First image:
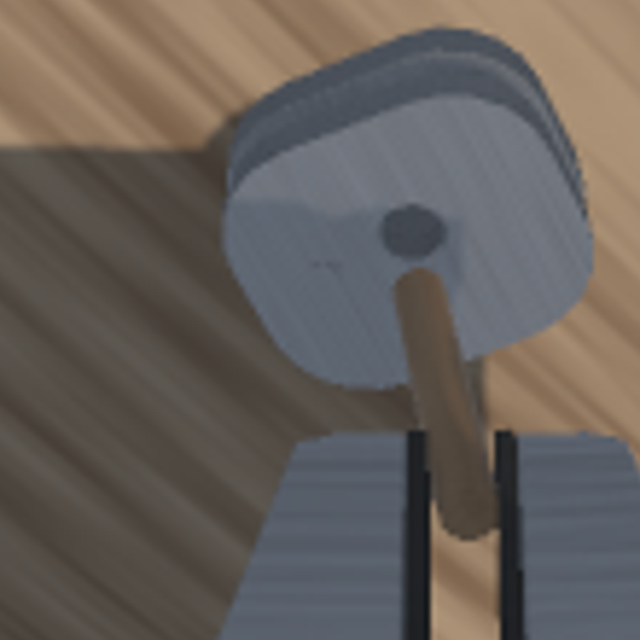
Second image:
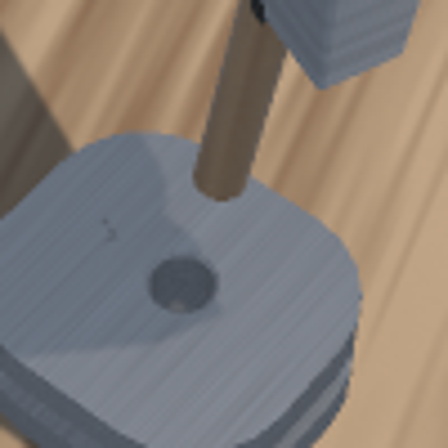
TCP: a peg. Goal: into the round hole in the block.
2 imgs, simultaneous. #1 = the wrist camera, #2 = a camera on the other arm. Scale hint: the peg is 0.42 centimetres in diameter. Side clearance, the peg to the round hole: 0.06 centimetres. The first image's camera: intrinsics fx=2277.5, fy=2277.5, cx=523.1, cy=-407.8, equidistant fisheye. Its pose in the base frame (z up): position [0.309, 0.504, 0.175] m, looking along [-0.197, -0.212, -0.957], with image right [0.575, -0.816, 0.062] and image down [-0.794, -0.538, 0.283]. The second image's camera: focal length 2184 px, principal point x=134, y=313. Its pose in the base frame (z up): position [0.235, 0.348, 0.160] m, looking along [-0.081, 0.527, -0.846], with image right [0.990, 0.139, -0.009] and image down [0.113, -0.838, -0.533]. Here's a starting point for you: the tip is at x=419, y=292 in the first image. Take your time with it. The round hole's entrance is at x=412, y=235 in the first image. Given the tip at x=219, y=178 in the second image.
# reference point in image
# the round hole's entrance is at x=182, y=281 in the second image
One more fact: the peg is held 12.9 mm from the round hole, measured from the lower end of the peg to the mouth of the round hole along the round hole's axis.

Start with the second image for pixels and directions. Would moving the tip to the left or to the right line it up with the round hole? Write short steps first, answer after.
Tip at x=219, y=178, round hole at x=182, y=281
Gap along the axis ≈ 12.9 mm
Pushed straight in, it lands at x=216, y=271
Its miss has a component of 33.2 px to the right
Scale that way ≈ 12.38 px/mm
Offset = 33.2 / 12.38 = 2.7 mm
Answer: Left
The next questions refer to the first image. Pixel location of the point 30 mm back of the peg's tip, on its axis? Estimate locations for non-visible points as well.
x=466, y=495
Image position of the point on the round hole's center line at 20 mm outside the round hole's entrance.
x=417, y=374
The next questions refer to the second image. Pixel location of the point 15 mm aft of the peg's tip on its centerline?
x=254, y=57
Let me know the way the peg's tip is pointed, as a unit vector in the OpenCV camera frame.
[-0.13, 0.51, 0.85]
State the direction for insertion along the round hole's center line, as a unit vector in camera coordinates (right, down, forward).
[0.01, 0.53, 0.85]
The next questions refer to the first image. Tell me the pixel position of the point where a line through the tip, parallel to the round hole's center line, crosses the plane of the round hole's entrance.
x=415, y=206
